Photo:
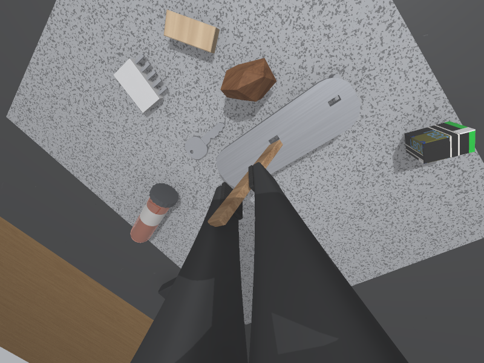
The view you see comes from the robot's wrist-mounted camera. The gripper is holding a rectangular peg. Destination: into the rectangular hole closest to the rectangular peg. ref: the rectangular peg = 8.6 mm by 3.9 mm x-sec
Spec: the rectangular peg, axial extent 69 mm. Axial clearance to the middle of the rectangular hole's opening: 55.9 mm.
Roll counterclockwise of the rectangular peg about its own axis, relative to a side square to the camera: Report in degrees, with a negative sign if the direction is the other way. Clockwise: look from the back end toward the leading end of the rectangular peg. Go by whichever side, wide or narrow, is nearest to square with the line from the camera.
-22
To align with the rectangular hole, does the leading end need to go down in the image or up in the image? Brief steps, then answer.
Leading end at [276, 144], rectangular hole at [274, 139]
Gap along the axis ≈ 55.9 mm
Pushed straight in, it lands at [279, 124]
Its miss has a component of 15.3 px up in the image
Scale that way ≈ 1.17 px/mm
Offset = 15.3 / 1.17 = 13.1 mm
=> down
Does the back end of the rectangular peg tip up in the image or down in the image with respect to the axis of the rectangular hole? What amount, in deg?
12° down
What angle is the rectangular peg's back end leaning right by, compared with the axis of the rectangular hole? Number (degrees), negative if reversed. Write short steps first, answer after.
Leading end at [276, 144]
50 mm back along its center line: [237, 194]
If it were straight, that would be at [271, 180]
The difference has a component of 33.8 px left
At about 2.28 px/mm, that's 33.8 / 2.28 = 14.8 mm
Its back end leans asin(14.8 / 50) = 17° that way, so its leading end points right
=> -17
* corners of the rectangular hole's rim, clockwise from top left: [268, 140], [277, 134], [279, 139], [271, 144]
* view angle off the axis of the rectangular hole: 16°
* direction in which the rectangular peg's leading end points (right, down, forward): [0.46, -0.57, 0.68]
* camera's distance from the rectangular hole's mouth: 19.7 cm
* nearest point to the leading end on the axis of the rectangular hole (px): [269, 164]
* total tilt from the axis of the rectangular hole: 21°
